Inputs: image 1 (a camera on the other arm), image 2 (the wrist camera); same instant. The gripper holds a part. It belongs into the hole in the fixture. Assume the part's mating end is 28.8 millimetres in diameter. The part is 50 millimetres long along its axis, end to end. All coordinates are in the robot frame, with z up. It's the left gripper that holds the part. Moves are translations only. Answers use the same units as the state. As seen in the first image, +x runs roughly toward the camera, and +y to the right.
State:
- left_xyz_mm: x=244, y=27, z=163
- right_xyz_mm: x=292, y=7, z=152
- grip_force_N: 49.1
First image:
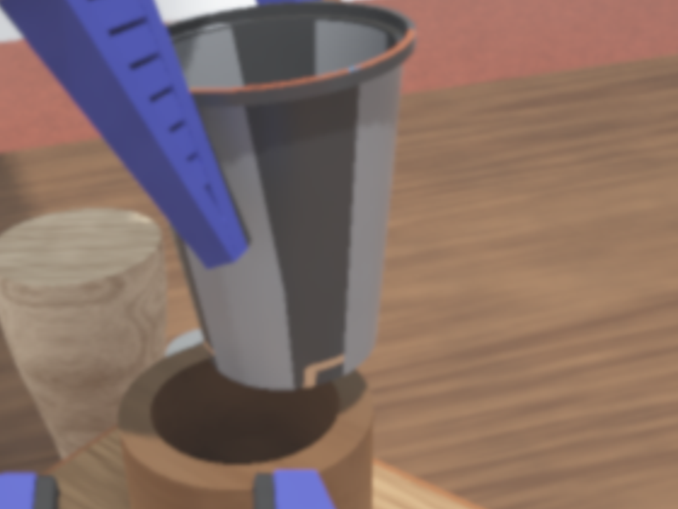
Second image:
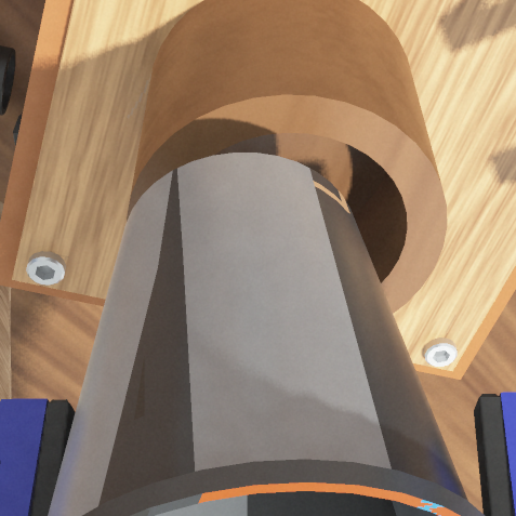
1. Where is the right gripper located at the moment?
x=292, y=7, z=152
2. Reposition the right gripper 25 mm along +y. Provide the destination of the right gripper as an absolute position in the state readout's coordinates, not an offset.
x=292, y=32, z=152
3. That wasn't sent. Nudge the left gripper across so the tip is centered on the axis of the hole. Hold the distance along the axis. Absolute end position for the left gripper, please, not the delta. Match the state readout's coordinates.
x=247, y=18, z=163
